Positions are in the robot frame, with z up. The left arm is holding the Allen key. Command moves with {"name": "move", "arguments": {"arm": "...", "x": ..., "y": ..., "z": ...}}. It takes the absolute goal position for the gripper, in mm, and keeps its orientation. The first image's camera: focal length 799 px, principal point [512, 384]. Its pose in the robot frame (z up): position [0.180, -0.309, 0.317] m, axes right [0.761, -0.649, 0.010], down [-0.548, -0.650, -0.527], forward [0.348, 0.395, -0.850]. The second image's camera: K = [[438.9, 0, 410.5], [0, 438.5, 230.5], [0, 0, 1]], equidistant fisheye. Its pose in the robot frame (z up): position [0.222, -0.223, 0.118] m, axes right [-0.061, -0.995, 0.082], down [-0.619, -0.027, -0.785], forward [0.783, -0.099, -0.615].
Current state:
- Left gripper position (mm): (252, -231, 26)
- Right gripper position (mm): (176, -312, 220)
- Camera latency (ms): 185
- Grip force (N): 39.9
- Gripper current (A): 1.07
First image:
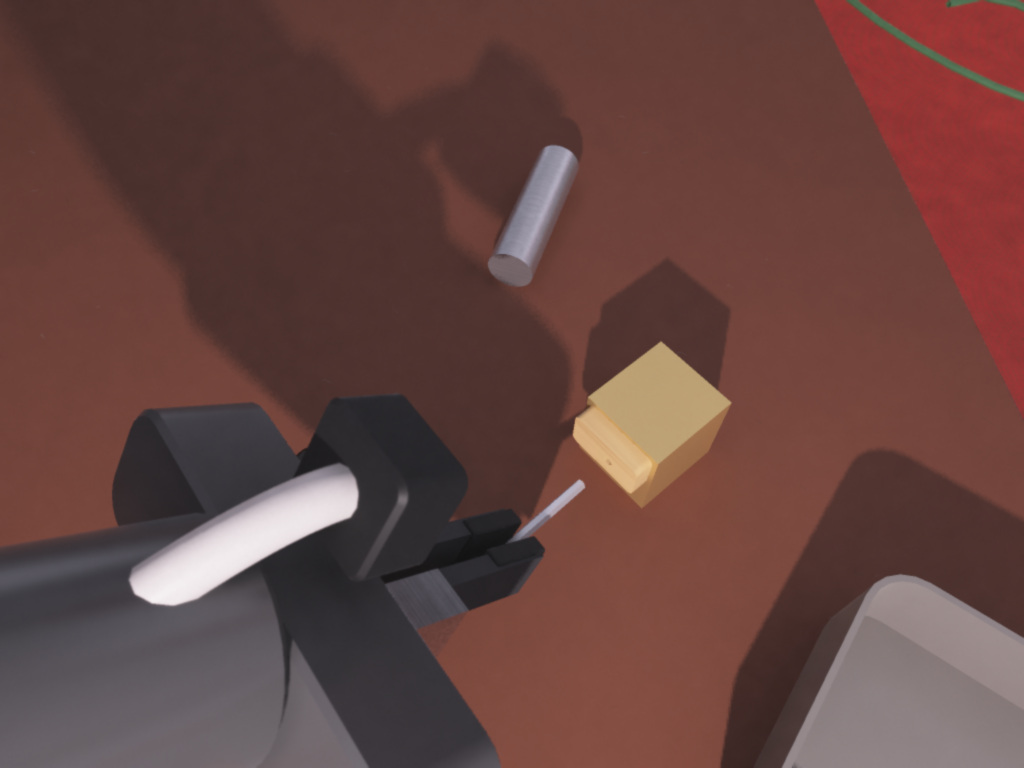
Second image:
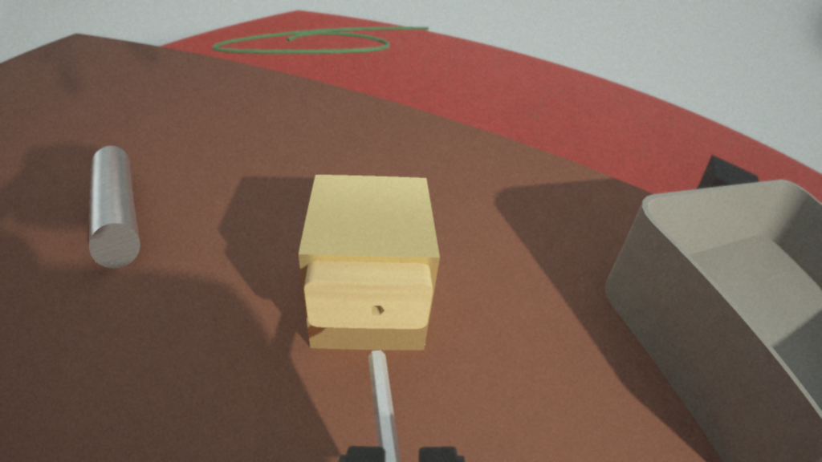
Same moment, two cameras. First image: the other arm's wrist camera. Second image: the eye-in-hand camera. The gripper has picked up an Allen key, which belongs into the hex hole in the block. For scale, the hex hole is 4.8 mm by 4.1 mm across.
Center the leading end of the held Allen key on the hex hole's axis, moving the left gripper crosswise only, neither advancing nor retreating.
{"name": "move", "arguments": {"arm": "left", "x": 252, "y": -231, "z": 28}}
